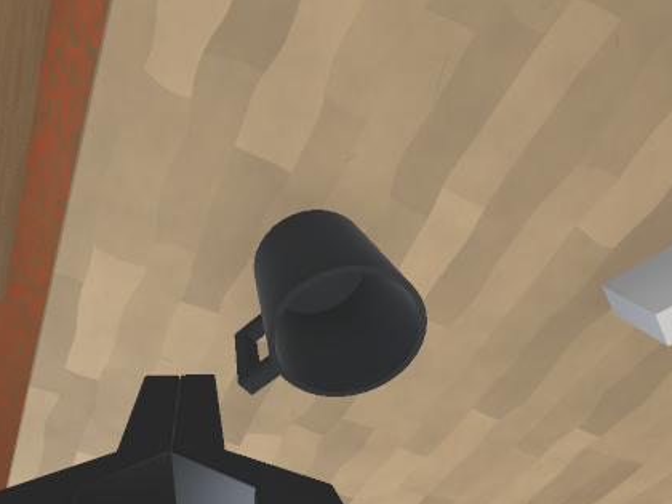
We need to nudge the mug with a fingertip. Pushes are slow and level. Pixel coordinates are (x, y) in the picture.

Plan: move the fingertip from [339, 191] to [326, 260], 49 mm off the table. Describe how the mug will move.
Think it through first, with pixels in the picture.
In the picture, it goes mostly down.
The center of mass is at [315, 296]. Projected to the push's height, it's at [320, 308].
The push's line passes through the center of mass.
Pushing down, through the center of mass, slides it with almost no turn.
Answer: It slides along with almost no turn.
